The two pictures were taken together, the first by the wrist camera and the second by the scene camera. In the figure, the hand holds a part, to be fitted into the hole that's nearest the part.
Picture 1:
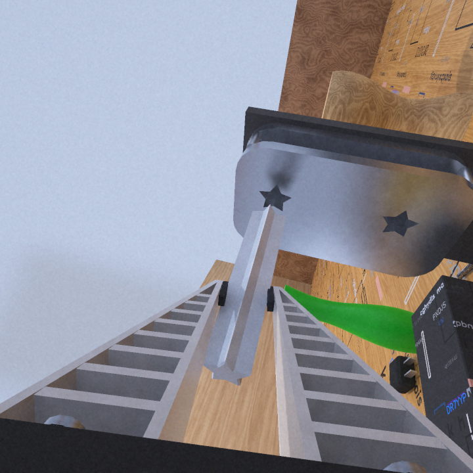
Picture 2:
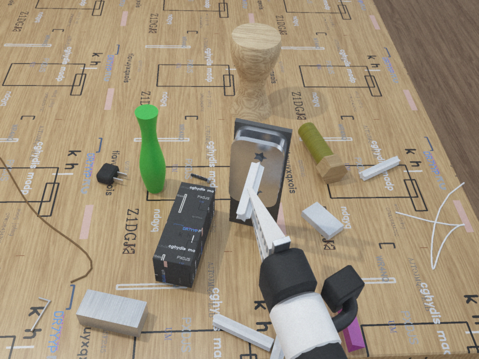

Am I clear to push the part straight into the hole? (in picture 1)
Not yet. Twist the part 2° clockwise, as seen from its rear end. Then push it straight in.
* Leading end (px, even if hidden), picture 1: x=268, y=217
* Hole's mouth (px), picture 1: x=274, y=198
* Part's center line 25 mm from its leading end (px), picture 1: x=258, y=255
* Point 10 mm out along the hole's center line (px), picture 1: x=270, y=211
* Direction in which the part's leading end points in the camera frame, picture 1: [0.25, -0.67, 0.70]
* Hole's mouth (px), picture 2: x=260, y=156
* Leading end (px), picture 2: x=257, y=165
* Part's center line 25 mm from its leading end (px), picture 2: x=252, y=181
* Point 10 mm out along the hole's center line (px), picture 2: x=258, y=162
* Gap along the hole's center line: 14.5 mm
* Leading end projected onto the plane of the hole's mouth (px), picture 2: x=260, y=157
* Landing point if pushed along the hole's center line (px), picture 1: x=274, y=198
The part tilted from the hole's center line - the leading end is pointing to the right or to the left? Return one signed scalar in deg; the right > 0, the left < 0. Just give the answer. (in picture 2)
-1
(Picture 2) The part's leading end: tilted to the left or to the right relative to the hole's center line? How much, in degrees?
Left, 1°
